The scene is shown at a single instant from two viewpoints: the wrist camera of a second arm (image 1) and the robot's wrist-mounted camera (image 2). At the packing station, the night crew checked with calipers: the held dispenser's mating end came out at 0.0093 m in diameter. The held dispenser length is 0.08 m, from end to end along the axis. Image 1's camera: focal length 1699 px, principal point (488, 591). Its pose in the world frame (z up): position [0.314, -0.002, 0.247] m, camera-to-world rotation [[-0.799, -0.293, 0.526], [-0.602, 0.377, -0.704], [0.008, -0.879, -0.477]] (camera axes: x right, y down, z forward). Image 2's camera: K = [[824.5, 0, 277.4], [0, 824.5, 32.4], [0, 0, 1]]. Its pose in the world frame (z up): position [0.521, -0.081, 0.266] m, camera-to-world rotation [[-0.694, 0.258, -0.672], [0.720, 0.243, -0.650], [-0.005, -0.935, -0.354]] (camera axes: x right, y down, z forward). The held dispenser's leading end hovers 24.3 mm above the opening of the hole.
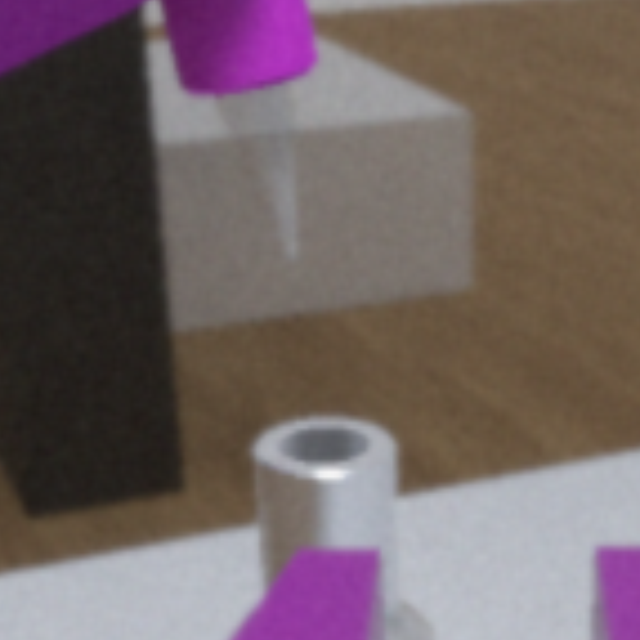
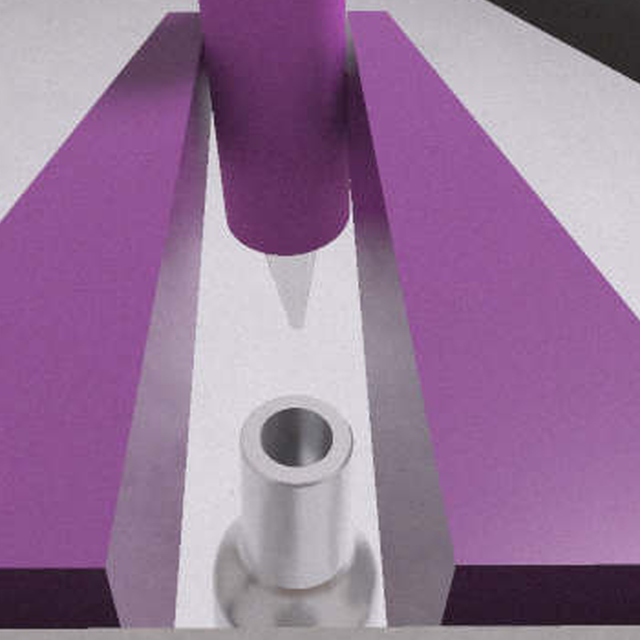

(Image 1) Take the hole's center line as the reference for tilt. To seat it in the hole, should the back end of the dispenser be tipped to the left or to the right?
right
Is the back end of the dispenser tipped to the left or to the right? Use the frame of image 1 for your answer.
left
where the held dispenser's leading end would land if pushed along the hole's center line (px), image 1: (299, 445)
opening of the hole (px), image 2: (296, 436)
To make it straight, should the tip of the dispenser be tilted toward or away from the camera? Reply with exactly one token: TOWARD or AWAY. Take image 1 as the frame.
AWAY
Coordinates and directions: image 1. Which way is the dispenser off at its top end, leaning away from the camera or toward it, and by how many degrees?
Away from the camera, 3°
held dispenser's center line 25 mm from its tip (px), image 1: (242, 42)
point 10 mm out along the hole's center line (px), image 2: (296, 386)
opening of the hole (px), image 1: (324, 444)
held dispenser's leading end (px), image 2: (296, 324)
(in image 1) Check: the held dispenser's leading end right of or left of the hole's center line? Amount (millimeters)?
left, 3.1 mm
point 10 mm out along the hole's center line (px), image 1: (321, 370)
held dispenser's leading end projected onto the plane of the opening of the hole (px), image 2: (296, 453)
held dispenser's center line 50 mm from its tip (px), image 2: (273, 19)
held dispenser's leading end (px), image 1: (290, 257)
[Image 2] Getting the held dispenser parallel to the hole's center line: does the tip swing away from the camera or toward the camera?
toward
